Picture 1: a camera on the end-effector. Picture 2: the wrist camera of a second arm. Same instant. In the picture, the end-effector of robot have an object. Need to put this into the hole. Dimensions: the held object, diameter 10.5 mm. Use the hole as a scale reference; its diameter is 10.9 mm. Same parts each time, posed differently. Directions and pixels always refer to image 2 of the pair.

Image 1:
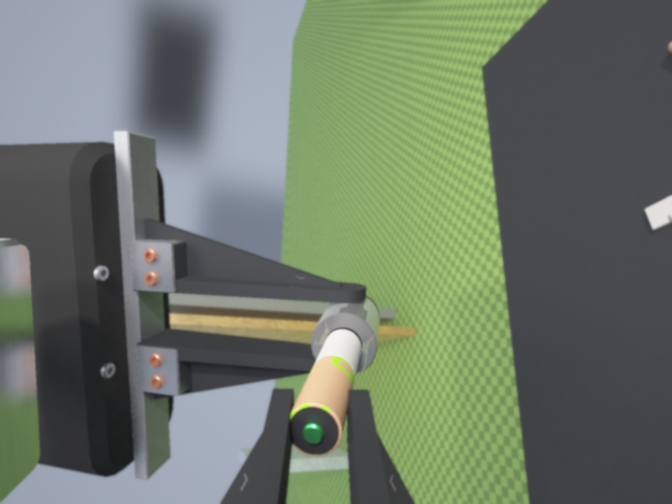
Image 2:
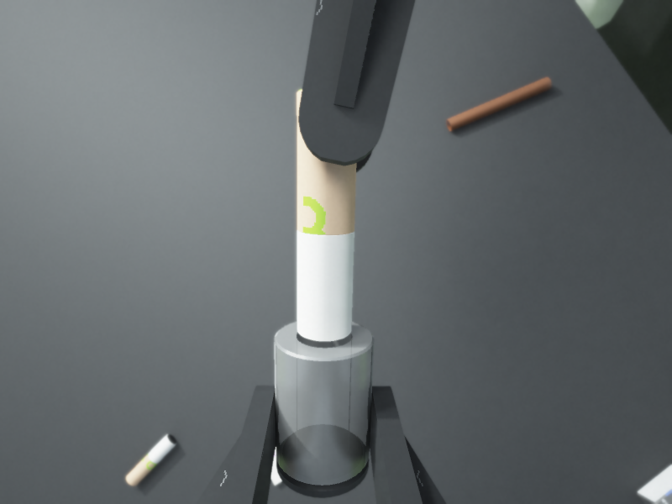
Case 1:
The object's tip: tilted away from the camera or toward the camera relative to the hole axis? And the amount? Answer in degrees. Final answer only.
0°

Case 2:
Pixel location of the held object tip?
(324, 331)

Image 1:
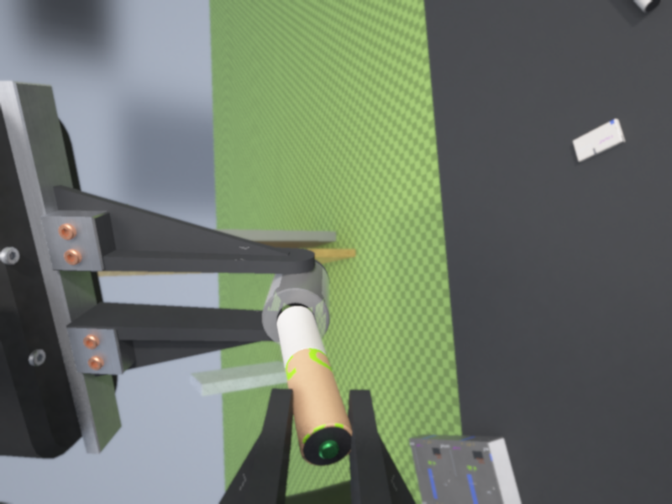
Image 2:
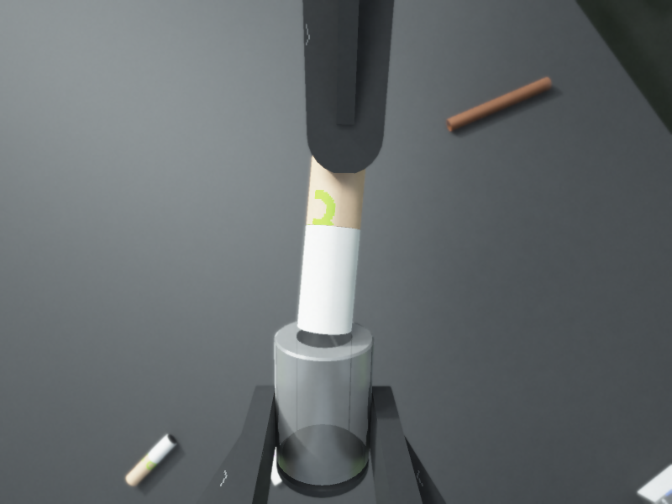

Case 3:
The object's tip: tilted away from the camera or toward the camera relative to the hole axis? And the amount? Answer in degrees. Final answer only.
toward, 12°

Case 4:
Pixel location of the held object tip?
(324, 329)

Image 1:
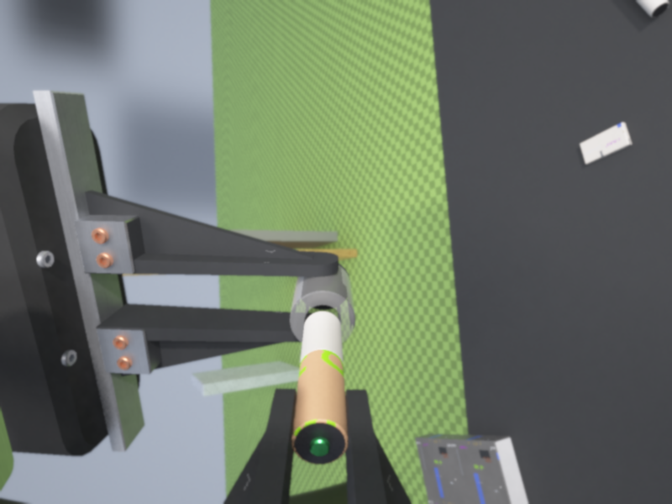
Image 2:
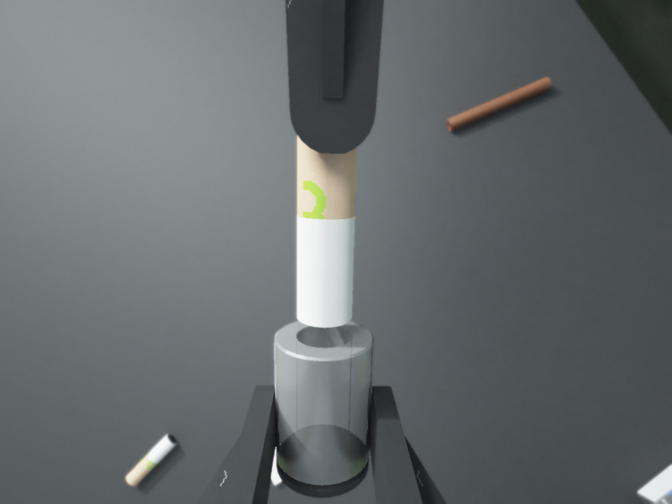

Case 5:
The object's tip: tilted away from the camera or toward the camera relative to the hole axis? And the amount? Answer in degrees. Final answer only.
0°

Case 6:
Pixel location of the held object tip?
(324, 318)
